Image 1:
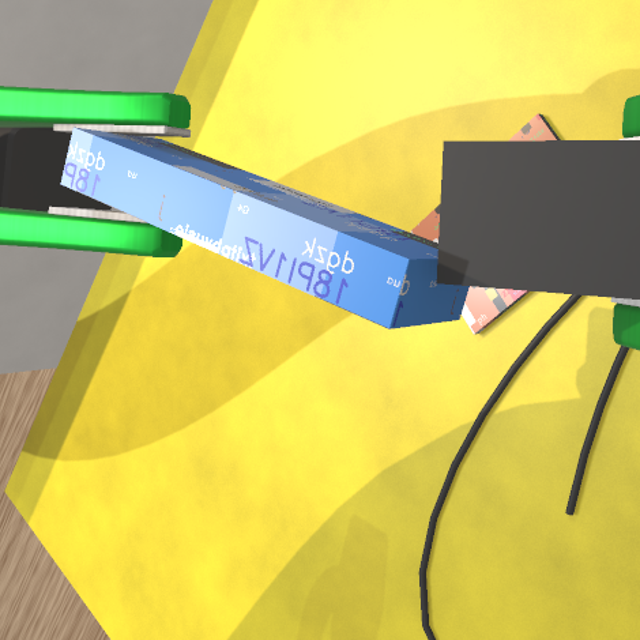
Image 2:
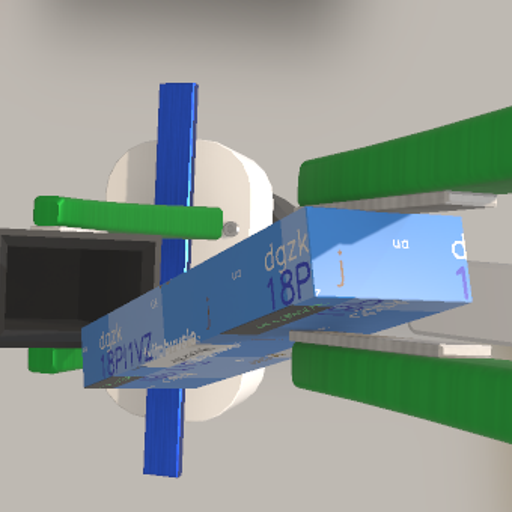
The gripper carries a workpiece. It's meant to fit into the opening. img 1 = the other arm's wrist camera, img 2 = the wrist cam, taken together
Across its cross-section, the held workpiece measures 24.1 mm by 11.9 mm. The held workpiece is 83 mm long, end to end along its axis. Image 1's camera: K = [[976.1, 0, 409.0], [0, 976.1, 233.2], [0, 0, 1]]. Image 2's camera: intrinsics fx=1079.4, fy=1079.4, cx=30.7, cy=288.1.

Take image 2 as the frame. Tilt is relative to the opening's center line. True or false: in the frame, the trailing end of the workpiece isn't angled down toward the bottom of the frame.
True

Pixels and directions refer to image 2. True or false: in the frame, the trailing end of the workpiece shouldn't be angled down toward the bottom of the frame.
False

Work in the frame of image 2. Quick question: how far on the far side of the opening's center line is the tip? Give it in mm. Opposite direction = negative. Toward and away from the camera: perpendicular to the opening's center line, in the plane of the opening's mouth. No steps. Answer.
14.6

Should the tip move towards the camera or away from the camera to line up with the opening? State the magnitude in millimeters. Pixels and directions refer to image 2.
14.6 mm towards

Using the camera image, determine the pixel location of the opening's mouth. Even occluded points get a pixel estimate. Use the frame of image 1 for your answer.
[488, 216]

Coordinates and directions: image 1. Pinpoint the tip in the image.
[436, 291]

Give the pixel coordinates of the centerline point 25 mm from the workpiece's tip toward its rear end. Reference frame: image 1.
[323, 246]

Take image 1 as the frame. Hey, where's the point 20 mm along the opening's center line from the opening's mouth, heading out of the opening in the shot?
[394, 212]

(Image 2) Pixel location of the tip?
[138, 359]

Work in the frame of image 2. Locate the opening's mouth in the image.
[77, 290]

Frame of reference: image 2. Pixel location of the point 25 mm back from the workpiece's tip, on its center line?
[193, 336]

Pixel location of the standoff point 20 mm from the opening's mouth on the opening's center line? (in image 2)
[115, 295]

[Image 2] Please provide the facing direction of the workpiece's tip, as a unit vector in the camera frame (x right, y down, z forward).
[-0.30, 0.22, 0.93]

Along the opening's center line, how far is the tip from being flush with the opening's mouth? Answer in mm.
2.9 mm

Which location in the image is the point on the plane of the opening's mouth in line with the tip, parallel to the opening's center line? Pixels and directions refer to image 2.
[132, 357]

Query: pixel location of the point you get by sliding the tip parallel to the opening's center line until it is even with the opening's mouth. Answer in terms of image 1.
[451, 293]
